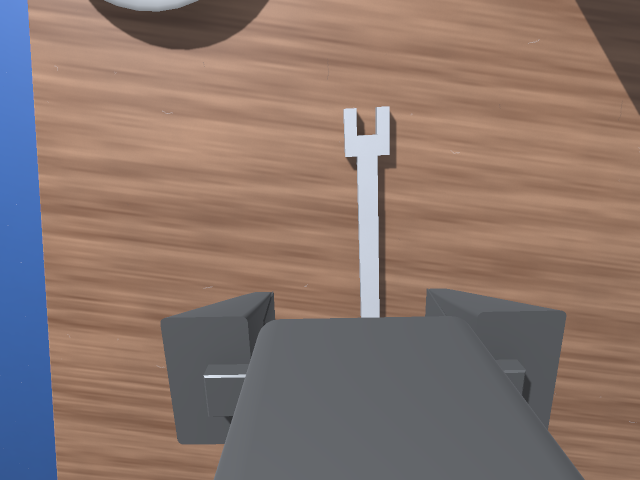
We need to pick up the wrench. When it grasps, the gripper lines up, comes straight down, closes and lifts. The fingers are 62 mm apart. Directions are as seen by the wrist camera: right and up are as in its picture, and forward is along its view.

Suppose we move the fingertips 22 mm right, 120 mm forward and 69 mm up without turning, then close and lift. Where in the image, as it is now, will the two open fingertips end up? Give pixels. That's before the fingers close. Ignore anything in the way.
(325, 183) and (412, 181)

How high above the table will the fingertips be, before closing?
5 mm

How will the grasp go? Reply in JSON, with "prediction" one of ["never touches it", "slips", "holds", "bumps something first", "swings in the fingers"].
{"prediction": "holds"}
